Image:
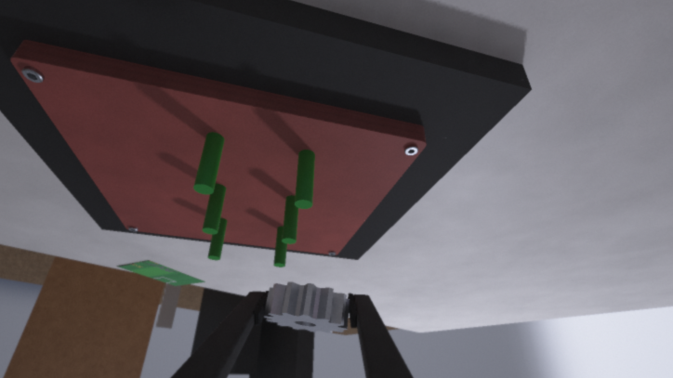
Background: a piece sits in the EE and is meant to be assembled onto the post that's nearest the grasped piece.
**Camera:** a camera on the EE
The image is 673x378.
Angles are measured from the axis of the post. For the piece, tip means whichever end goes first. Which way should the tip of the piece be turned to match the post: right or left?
Left
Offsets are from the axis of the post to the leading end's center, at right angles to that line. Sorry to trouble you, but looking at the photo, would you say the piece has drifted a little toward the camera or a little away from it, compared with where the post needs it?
away
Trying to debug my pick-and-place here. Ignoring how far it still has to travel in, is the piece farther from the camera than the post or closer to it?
Farther
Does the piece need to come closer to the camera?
Yes.
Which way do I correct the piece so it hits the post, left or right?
left
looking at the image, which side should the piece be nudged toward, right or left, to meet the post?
left
